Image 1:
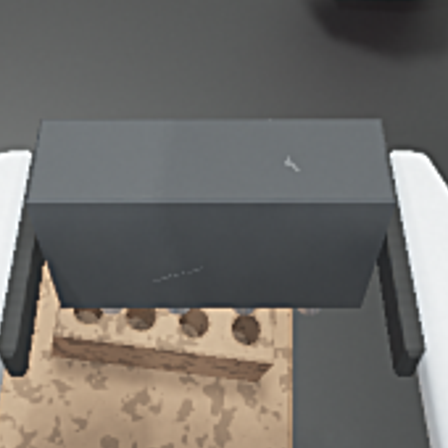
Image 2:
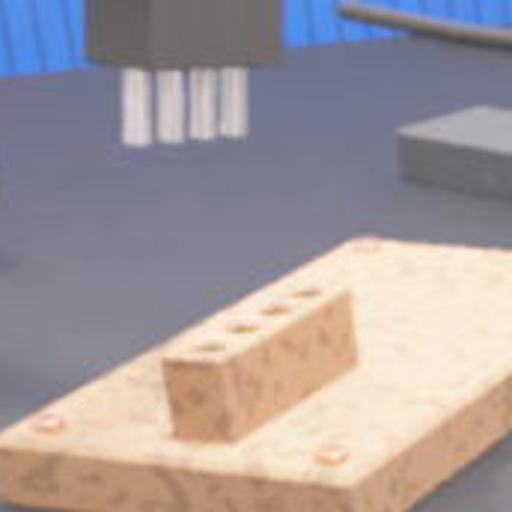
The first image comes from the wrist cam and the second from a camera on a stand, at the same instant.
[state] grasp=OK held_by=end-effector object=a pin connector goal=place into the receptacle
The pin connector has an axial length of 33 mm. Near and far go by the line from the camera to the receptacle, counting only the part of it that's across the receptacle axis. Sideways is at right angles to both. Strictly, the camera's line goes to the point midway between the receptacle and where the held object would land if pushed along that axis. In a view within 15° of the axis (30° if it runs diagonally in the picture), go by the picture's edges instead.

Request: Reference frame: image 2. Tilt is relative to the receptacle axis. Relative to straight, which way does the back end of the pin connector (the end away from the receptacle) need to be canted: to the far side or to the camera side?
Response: Camera side

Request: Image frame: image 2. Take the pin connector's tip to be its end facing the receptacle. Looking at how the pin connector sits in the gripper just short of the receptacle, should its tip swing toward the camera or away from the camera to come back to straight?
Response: Its tip should swing 7.2° away from the camera.

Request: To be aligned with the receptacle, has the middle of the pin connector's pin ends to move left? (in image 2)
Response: no

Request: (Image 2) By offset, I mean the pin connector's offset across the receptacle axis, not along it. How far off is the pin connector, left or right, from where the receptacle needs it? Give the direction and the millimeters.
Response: 5.5 mm left

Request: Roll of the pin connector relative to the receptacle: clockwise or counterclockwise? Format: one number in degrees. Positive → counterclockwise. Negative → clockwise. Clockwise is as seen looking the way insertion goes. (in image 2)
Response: 3.5

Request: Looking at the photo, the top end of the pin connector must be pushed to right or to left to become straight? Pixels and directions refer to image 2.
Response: left

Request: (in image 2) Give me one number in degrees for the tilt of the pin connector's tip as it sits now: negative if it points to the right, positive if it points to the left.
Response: +9.3°

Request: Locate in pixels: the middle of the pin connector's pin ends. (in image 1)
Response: [210, 302]

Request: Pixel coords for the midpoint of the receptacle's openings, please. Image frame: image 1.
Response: [168, 318]

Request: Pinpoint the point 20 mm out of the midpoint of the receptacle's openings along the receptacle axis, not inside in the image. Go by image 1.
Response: [191, 269]

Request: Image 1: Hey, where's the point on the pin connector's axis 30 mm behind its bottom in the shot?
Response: [210, 171]

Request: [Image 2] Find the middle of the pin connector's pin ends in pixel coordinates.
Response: [186, 138]

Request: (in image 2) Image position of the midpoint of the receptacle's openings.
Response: [258, 318]

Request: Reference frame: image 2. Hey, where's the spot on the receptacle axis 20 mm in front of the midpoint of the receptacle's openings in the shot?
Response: [236, 166]

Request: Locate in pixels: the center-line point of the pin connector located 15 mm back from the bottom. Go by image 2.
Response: [188, 15]

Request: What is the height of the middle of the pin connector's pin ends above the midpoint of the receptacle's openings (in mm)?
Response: 23.8 mm

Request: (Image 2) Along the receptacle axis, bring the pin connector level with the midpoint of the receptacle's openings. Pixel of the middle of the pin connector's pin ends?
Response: [214, 320]

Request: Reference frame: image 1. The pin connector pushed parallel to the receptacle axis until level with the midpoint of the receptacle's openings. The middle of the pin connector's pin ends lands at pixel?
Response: [180, 356]
